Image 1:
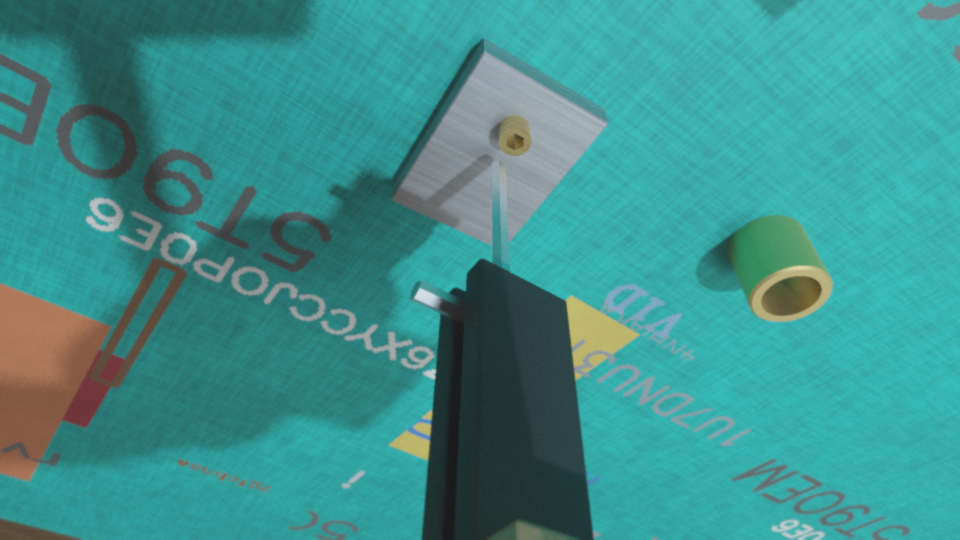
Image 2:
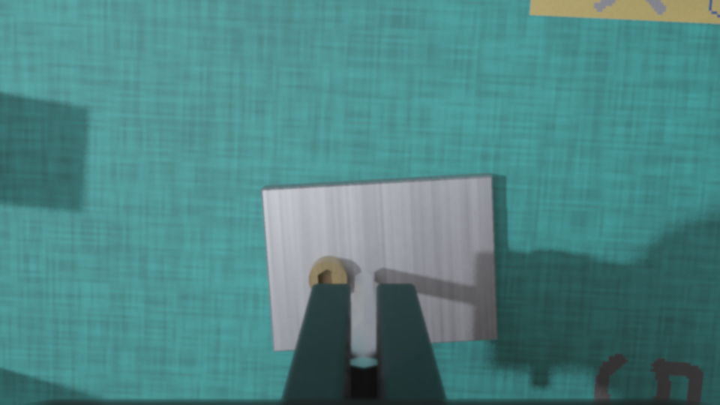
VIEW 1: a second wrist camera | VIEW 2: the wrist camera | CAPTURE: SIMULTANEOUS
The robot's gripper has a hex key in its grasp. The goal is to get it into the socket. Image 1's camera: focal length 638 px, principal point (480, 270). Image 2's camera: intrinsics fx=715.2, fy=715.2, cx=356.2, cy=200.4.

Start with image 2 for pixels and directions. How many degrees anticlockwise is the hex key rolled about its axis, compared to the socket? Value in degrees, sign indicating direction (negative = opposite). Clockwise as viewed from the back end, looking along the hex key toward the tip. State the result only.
-3
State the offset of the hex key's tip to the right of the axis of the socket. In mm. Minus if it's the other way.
+8
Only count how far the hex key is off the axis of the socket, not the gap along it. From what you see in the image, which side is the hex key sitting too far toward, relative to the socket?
The right
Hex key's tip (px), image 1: (498, 166)
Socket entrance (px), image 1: (515, 142)
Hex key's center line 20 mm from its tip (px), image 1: (499, 214)
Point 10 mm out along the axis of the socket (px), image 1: (516, 164)
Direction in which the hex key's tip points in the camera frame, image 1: [0.01, -0.69, 0.73]
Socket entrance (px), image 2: (327, 280)
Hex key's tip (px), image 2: (363, 280)
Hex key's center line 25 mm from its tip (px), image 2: (363, 312)
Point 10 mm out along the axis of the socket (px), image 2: (325, 291)
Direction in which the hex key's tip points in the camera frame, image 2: [0.01, -0.13, 0.99]
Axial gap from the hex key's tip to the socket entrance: 1 mm
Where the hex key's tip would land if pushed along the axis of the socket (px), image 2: (363, 279)
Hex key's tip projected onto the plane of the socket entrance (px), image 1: (498, 164)
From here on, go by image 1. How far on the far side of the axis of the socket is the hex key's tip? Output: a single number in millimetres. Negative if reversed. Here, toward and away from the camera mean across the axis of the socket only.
+6
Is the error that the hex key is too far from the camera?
Yes
